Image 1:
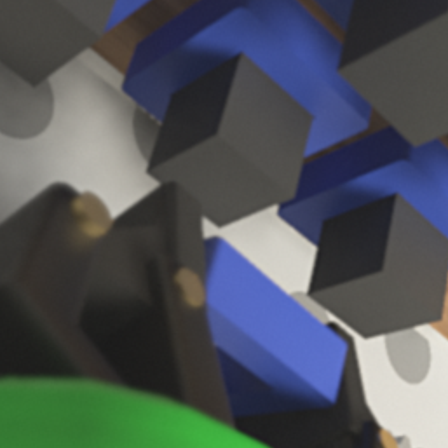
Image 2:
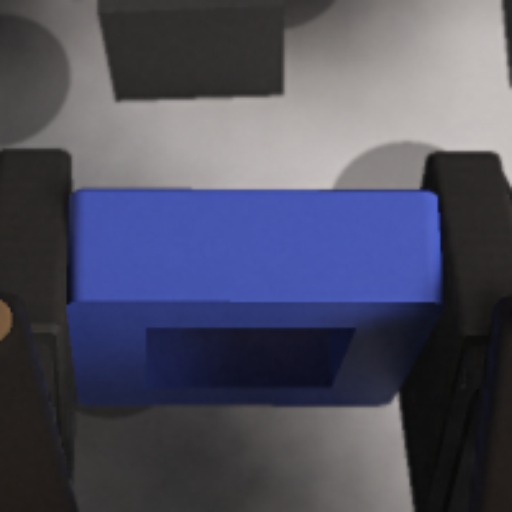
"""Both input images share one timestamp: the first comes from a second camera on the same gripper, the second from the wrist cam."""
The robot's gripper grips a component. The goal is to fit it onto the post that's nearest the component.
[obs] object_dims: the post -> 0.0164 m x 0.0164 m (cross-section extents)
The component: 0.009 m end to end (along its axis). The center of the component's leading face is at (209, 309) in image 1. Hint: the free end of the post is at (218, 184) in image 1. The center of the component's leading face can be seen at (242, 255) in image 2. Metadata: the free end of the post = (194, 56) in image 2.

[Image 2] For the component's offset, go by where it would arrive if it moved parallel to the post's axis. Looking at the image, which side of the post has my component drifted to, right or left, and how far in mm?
Right, 4.0 mm
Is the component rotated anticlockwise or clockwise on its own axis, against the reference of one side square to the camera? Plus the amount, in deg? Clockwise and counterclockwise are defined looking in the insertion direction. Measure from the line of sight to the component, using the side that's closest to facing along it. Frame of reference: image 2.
Clockwise, 4°
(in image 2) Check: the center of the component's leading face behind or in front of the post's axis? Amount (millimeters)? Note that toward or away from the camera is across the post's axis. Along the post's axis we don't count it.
In front, 0.9 mm
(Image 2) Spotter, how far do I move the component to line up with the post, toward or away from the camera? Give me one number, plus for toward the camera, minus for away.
-0.9 mm
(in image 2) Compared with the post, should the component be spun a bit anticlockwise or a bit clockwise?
anticlockwise
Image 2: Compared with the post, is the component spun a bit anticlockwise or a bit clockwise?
clockwise
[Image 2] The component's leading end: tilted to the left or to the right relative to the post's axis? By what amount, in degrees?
0°
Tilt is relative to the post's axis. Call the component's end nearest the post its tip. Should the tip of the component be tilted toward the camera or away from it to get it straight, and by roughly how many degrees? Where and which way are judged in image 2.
Away from the camera, 2°
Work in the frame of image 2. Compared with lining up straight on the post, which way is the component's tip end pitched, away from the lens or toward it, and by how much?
Toward the lens, 2°
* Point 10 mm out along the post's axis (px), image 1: (202, 238)
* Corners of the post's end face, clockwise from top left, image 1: (145, 172), (217, 134), (293, 197), (219, 229)
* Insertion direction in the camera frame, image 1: [0.26, -0.86, 0.44]
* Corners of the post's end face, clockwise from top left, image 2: (97, 12), (284, 5), (283, 96), (115, 101)
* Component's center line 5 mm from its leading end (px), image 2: (243, 309)
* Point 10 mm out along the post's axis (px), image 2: (195, 153)
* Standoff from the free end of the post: 20.4 mm
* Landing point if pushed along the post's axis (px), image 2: (238, 50)
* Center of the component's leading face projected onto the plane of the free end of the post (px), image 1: (240, 197)
